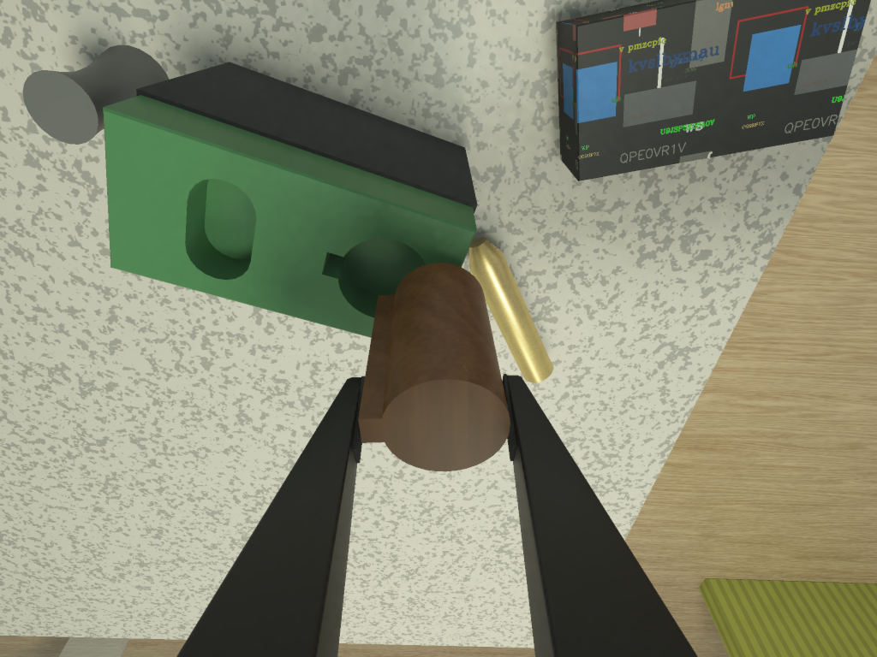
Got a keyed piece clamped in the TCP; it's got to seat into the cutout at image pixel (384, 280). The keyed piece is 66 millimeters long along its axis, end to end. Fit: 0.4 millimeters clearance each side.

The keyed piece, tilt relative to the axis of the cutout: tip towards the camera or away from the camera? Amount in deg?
0°

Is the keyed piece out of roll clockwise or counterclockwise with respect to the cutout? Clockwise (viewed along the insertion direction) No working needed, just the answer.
counterclockwise

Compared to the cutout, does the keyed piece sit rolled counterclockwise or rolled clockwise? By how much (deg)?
counterclockwise, 20°

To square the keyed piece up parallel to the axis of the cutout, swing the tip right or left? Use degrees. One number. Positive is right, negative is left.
1

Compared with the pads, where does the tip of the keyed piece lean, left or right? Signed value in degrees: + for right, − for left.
-1

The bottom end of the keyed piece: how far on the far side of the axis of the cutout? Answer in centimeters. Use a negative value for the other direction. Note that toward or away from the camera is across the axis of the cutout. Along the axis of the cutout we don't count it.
0.38

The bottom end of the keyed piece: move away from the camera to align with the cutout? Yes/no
no

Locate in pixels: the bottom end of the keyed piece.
(439, 304)

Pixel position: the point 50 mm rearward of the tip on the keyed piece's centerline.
(443, 390)

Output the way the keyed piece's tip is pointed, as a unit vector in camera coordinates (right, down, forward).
[-0.02, -0.56, 0.83]

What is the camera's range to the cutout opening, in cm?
18.9 cm

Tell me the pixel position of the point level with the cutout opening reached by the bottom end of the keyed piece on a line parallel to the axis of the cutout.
(439, 293)
